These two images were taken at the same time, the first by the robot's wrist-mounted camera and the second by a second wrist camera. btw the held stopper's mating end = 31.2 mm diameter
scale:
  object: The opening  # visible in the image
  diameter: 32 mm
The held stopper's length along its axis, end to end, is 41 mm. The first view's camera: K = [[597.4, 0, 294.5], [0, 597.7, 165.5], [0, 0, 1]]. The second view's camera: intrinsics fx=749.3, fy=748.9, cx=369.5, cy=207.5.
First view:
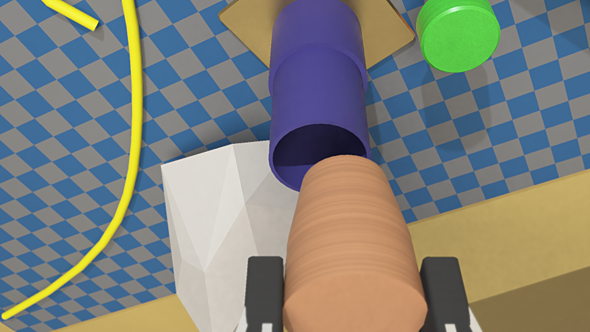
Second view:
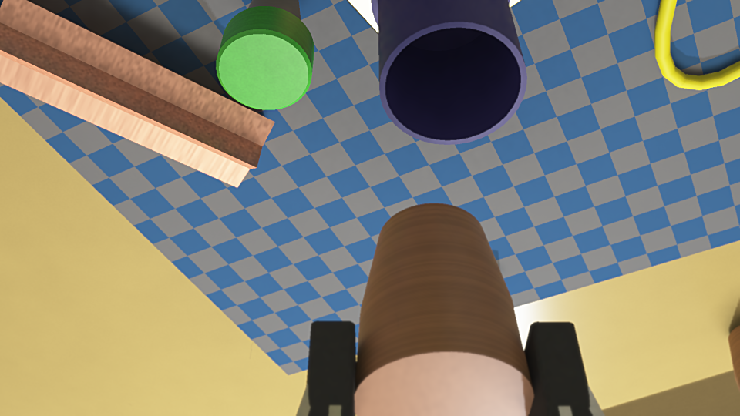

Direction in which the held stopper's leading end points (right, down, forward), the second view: [0.01, -0.69, 0.72]
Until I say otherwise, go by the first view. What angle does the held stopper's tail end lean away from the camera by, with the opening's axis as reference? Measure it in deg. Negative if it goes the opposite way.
0
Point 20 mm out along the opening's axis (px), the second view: (460, 140)
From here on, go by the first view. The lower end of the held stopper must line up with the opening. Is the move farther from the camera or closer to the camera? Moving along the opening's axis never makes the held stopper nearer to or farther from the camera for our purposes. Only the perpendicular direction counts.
Farther
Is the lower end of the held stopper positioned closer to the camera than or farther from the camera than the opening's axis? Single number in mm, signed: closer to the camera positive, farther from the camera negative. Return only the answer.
+19.2
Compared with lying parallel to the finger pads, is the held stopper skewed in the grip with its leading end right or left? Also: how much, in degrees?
0°
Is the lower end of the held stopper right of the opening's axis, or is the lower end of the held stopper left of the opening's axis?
Right
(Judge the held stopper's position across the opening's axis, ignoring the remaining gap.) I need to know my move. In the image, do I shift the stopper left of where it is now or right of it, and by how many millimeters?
Left of it, 7.2 mm
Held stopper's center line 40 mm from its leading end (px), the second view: (442, 397)
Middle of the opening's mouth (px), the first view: (319, 159)
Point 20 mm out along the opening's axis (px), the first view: (320, 203)
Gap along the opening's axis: 31.3 mm
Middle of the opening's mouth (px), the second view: (452, 87)
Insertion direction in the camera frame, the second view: [0.00, -0.69, 0.72]
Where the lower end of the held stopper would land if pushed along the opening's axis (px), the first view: (339, 114)
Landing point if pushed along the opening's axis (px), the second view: (424, 151)
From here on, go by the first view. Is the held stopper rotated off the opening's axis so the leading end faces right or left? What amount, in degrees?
0°
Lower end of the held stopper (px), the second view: (431, 241)
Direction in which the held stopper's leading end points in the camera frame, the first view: [0.01, -0.69, 0.72]
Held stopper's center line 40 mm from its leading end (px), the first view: (353, 311)
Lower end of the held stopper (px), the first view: (344, 186)
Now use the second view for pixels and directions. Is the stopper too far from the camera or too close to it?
Too far from the camera, by 18.6 mm.
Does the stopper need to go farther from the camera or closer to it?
Closer to the camera, by 18.6 mm.
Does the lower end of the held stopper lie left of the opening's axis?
Yes
